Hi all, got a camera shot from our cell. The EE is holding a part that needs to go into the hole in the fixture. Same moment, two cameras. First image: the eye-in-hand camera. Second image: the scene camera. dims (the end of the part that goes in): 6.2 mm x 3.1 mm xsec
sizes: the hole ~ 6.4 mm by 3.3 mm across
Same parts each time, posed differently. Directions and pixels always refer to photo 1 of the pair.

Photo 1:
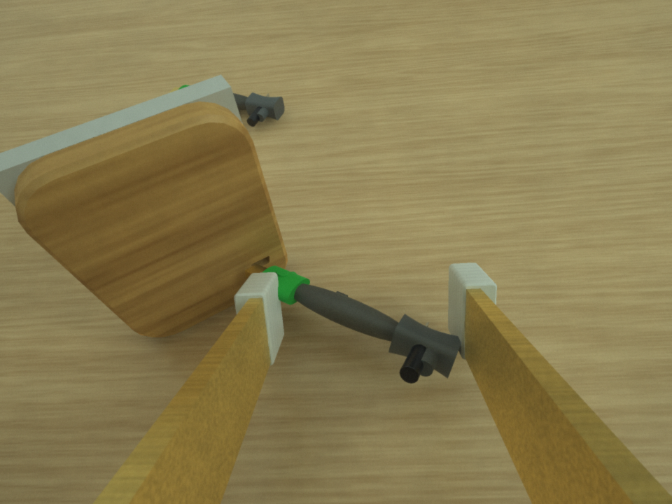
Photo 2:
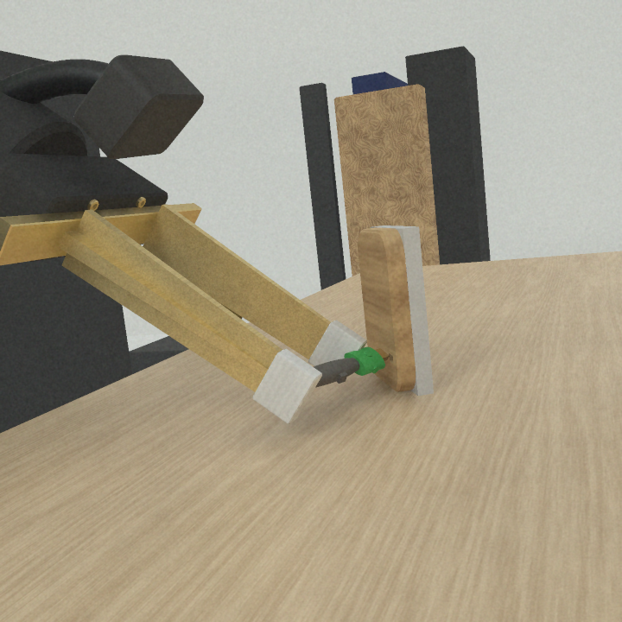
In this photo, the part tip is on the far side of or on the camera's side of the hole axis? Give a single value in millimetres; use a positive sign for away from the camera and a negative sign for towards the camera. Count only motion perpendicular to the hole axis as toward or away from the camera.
-1

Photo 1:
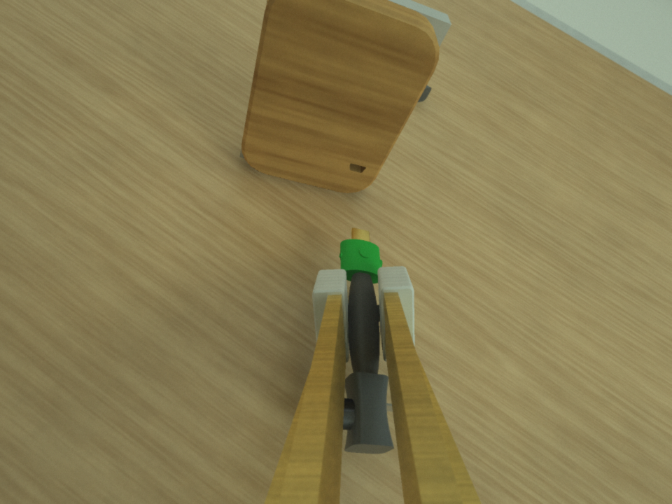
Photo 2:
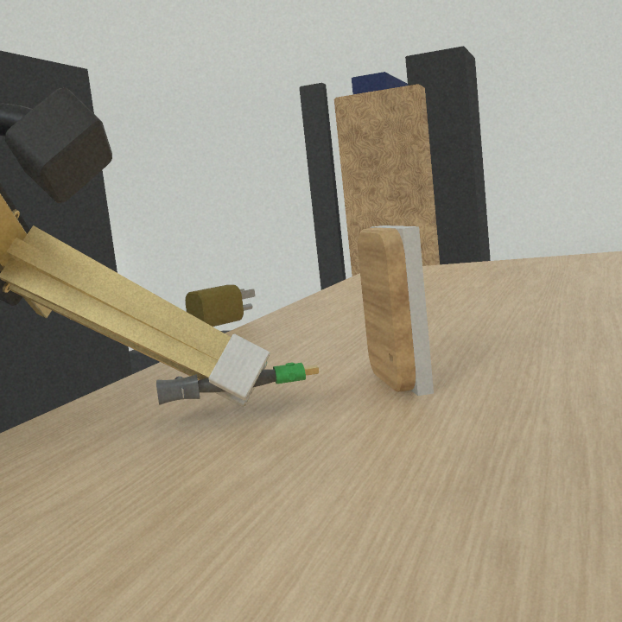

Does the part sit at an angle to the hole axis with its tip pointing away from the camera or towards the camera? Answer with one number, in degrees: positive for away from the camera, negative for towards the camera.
0

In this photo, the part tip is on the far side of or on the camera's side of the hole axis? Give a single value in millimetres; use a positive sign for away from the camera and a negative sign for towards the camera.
0

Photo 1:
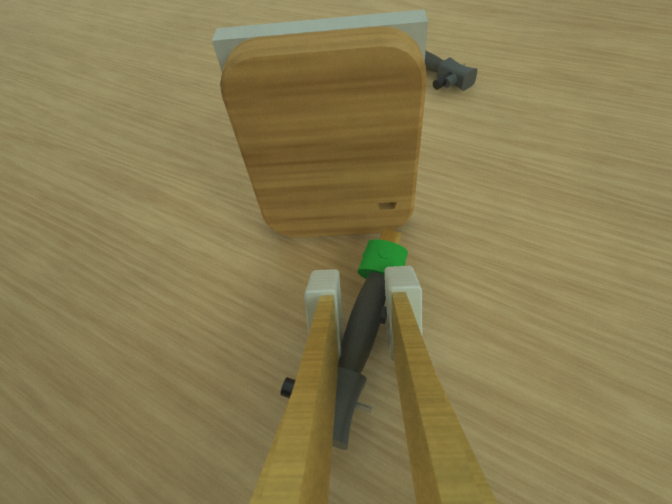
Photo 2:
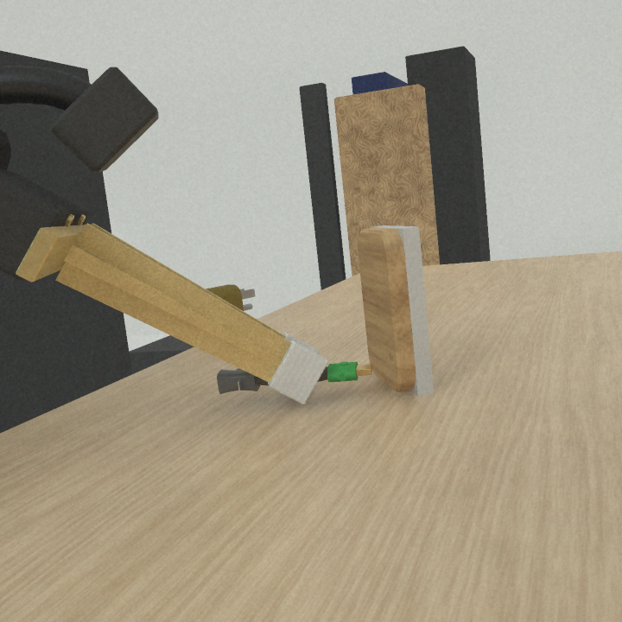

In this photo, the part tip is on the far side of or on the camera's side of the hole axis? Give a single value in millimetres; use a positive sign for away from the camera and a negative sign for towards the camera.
3
